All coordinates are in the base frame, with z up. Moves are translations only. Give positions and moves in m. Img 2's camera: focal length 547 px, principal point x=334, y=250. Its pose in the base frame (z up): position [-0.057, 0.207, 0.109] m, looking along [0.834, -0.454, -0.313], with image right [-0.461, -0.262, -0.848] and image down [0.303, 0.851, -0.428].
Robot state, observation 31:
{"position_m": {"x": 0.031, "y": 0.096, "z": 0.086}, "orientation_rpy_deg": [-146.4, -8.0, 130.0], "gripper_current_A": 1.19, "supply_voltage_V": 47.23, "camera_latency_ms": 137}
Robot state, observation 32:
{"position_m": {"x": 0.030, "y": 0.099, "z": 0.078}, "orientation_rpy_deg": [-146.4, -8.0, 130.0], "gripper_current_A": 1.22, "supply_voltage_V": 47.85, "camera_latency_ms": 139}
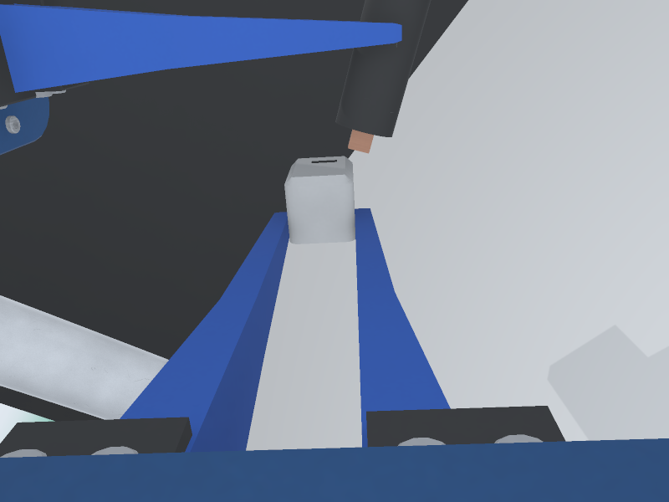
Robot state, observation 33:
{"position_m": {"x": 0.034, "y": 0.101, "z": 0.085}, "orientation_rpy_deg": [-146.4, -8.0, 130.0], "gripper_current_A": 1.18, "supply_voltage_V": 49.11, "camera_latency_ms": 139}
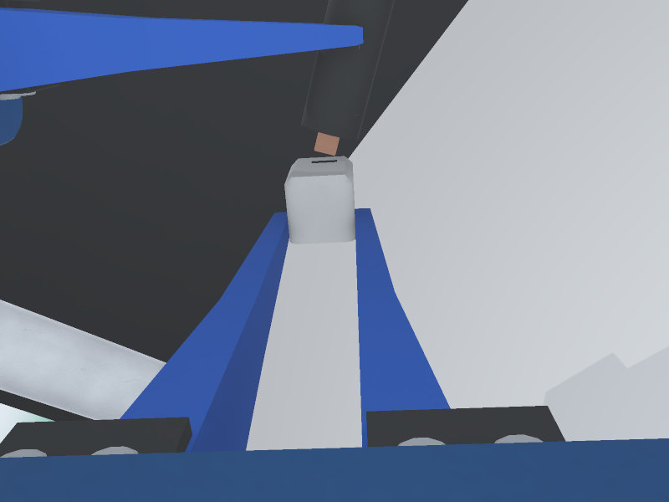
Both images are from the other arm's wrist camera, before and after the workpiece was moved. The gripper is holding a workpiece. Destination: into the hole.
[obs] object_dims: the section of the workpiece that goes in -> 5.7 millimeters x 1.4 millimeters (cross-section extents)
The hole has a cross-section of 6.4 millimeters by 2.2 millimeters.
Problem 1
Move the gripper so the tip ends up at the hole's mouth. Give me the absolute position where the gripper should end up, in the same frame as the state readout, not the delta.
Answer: {"x": 0.032, "y": 0.105, "z": 0.085}
